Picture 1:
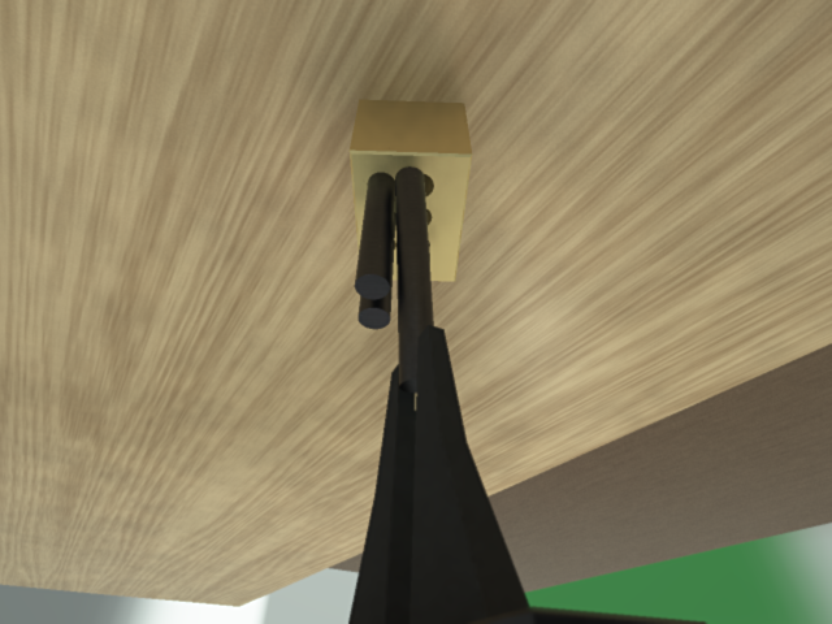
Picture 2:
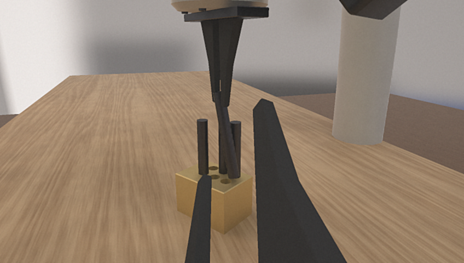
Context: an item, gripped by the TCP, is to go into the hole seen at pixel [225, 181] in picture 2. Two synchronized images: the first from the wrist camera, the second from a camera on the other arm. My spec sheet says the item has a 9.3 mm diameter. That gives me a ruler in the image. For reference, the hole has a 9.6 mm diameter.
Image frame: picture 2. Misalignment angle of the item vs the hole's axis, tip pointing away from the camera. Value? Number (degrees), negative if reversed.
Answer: -5

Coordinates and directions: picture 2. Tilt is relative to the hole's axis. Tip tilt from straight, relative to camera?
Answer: 5° toward the camera.

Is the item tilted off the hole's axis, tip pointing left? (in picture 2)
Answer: No

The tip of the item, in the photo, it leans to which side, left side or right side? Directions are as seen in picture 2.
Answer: right

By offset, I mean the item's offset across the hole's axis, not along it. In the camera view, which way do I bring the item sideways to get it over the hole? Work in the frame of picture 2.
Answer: To the left

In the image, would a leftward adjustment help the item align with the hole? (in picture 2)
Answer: Yes

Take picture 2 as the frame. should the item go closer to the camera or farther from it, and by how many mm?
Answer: farther from the camera, 1.0 mm
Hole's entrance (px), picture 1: x=419, y=186
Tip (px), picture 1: x=409, y=178
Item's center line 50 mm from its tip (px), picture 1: x=415, y=312
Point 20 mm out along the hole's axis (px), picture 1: x=420, y=222
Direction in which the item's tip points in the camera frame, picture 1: [-0.04, -0.86, 0.50]
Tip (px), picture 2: x=233, y=176
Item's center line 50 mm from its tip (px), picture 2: x=223, y=117
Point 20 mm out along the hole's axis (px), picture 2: x=225, y=159
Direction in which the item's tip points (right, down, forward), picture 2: [0.17, 0.96, 0.22]
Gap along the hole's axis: 0.0048 m
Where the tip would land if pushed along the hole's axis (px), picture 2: x=233, y=181
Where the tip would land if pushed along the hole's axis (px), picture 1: x=410, y=170

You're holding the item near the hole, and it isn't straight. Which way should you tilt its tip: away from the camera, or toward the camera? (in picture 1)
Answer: away
